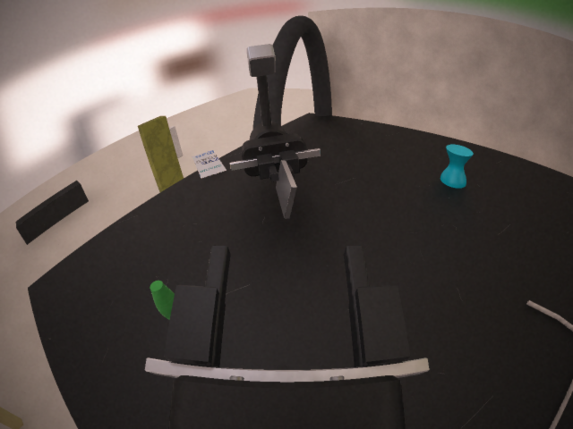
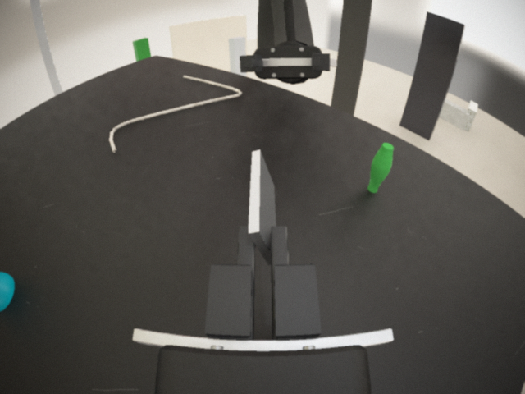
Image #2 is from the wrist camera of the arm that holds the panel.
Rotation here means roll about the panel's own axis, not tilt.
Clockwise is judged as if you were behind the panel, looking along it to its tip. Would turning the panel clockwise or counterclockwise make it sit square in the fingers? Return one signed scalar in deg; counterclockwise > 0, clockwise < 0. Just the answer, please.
-17
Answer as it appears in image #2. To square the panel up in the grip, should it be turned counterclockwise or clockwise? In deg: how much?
17° clockwise
